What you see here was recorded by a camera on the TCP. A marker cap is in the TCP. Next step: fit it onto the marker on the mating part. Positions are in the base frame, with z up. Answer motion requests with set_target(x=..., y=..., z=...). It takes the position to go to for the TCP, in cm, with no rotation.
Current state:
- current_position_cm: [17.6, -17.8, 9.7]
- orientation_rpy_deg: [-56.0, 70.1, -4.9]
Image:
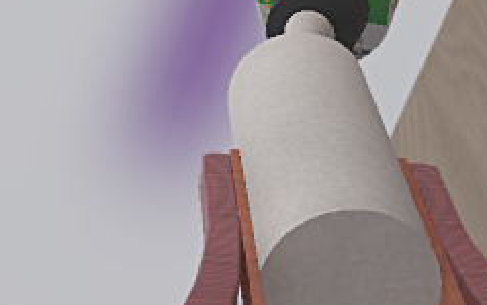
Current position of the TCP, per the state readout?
[17.6, -17.8, 9.7]

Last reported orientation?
[-56.0, 70.1, -4.9]

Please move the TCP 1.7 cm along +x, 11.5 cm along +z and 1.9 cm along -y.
set_target(x=19.3, y=-19.7, z=21.2)
